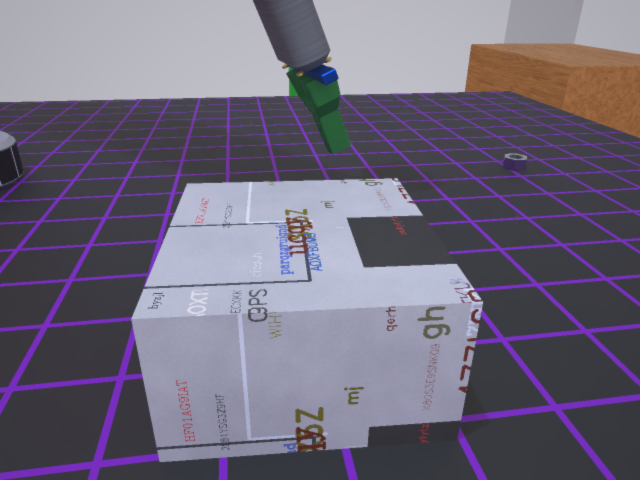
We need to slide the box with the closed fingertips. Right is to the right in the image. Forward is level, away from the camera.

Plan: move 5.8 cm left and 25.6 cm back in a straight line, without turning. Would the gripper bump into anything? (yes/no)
yes
